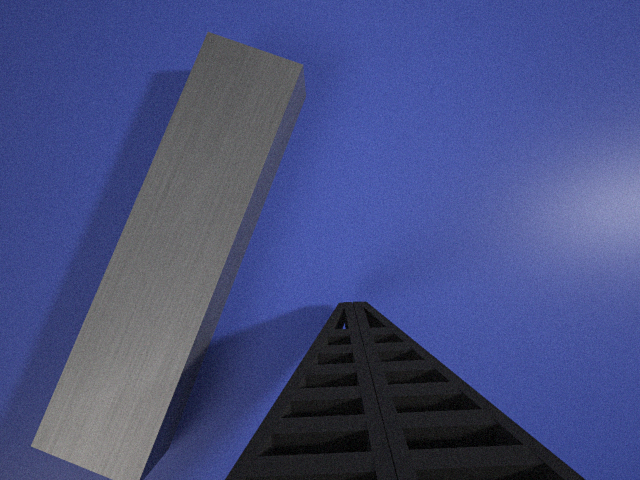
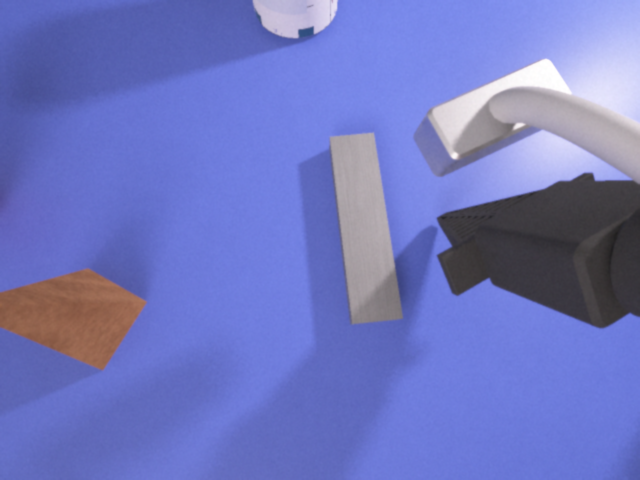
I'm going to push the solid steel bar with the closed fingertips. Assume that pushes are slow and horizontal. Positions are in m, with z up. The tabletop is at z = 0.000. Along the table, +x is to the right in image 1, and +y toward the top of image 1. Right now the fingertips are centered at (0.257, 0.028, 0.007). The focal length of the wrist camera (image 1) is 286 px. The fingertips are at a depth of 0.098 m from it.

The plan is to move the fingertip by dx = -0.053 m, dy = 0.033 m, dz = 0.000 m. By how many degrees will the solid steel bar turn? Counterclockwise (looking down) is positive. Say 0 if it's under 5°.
13

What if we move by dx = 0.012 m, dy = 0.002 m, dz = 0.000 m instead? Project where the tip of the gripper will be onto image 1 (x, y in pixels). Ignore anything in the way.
(387, 303)
